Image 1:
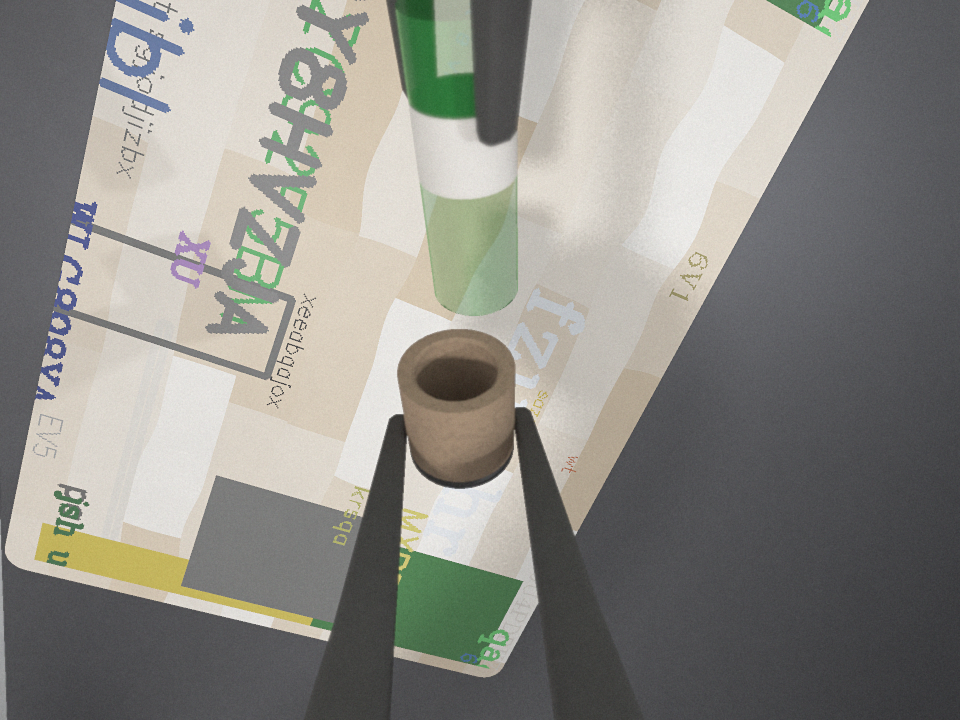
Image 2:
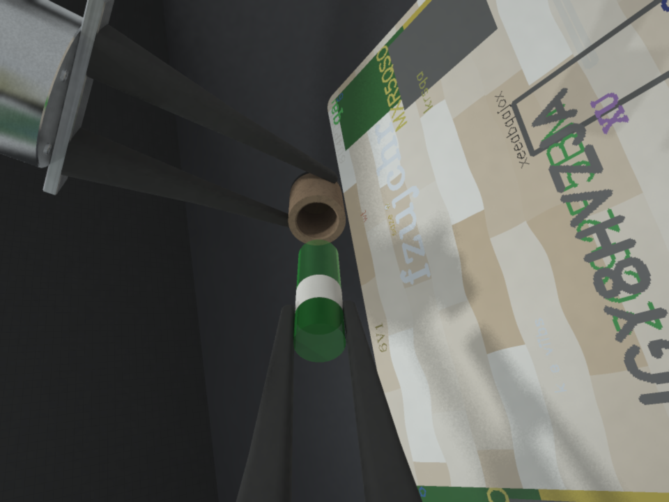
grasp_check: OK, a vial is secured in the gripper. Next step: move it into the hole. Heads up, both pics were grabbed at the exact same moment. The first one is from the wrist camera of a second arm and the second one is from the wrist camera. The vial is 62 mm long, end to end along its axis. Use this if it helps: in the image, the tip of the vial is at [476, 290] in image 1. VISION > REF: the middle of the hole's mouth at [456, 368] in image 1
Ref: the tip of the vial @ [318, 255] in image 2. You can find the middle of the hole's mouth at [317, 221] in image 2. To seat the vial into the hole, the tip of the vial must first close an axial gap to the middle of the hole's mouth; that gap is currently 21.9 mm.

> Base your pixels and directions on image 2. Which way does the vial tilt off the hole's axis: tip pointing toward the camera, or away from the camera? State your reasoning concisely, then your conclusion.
Tip at [318, 255]
50 mm back along its center line: [319, 322]
If it were straight, that would be at [321, 326]
The difference has a component of 3.8 px toward the camera
At about 1.84 px/mm, that's 3.8 / 1.84 = 2.1 mm
Its back end leans asin(2.1 / 50) = 2° that way, so its tip points away from the camera
Answer: away

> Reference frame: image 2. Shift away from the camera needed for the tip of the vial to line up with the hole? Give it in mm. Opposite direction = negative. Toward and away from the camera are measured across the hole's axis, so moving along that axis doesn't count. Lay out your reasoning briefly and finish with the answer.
Image 2: tip at [318, 255], hole at [317, 221]
Image 1: tip at [476, 290], hole at [456, 368]
Let g be the gap along the axis, d the offset away from image 2's camera, and s the offset to the right in image 2
s ≈ -0.1 mm
In image 2 it looks 17.0 mm out along the axis: 0.5 g + 0.87 d = 17.0
In image 1 it looks 17.9 mm out along the axis: 0.71 g + 0.35 d + 0.61 s = 17.9
Solving: g = 21.9 mm, d = 7.0 mm
Answer: -7.0

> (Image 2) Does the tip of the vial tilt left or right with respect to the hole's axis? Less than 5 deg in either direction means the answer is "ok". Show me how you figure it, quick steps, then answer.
Tip at [318, 255]
50 mm back along its center line: [319, 322]
If it were straight, that would be at [321, 326]
The difference has a component of 2.3 px left
At about 2.51 px/mm, that's 2.3 / 2.51 = 0.9 mm
Its back end leans asin(0.9 / 50) = 1° that way, so its tip points right
Answer: ok
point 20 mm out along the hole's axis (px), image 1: [451, 307]
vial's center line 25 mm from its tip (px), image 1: [469, 197]
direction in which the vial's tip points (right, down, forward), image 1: [0.05, 0.68, 0.73]
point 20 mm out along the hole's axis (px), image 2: [318, 241]
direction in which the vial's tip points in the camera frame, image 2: [-0.04, -0.53, 0.85]
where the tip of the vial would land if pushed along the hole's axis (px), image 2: [317, 232]
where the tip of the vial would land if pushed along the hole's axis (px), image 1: [479, 357]
